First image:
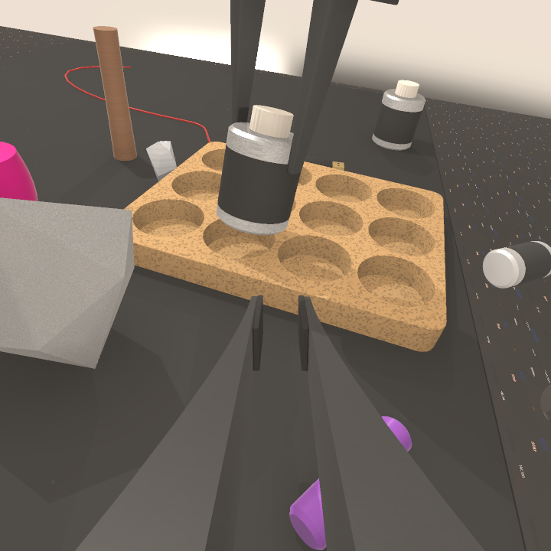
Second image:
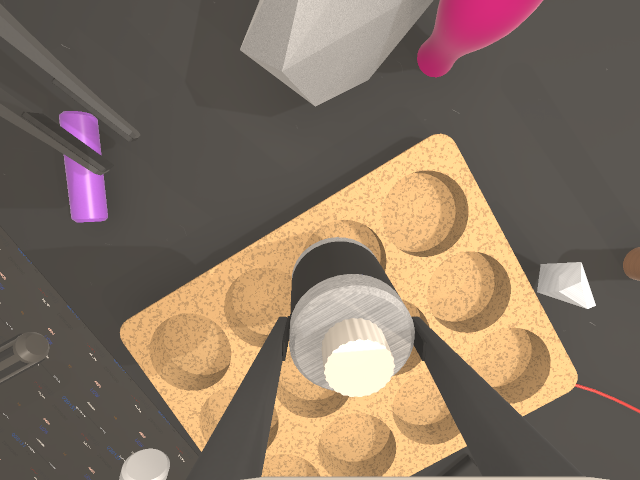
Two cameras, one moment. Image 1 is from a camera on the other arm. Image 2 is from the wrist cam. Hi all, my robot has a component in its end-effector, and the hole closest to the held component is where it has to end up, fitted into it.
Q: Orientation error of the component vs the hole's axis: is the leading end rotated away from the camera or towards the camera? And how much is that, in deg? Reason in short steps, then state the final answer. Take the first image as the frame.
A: If it were straight, the component would be seen about 57° from end-on
It's seen about 68° from end-on
Its rear end leans 68 - 57 = 11° away from the camera, so its leading end points towards the camera
Answer: 11° towards
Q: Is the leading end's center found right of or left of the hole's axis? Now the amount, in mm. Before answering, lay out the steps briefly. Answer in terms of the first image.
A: Leading end at (251, 220), hole at (239, 236)
Gap along the axis ≈ 13.3 mm
Pushed straight in, it lands at (250, 237)
Its miss has a component of 11.3 px right
Scale that way ≈ 1.5 px/mm
Offset = 11.3 / 1.5 = 7.5 mm
Answer: 7.5 mm right
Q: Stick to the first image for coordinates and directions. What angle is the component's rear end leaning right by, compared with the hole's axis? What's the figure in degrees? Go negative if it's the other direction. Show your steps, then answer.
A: Leading end at (251, 220)
50 mm back along its center line: (267, 141)
If it were straight, that would be at (257, 144)
The difference has a component of 10.4 px right
At about 1.75 px/mm, that's 10.4 / 1.75 = 5.9 mm
Its rear end leans asin(5.9 / 50) = 7° that way, so its leading end points left
Answer: 7
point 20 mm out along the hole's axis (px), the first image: (240, 210)
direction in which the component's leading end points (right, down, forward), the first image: [-0.21, 0.85, 0.49]
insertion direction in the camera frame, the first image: [-0.10, 0.75, 0.65]
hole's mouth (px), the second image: (344, 262)
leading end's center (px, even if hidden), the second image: (336, 277)
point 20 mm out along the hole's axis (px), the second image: (347, 270)
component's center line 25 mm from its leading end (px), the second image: (342, 302)
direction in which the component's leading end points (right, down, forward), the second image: [-0.06, -0.33, 0.94]
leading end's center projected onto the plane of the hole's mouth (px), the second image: (334, 271)
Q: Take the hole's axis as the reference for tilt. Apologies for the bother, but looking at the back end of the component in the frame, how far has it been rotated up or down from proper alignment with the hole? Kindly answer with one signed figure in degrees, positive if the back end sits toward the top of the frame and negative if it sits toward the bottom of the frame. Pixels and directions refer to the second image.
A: -12°
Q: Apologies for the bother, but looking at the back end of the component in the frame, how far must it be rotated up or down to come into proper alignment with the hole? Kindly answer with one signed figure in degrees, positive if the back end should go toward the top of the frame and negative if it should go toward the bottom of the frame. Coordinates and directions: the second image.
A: +12°
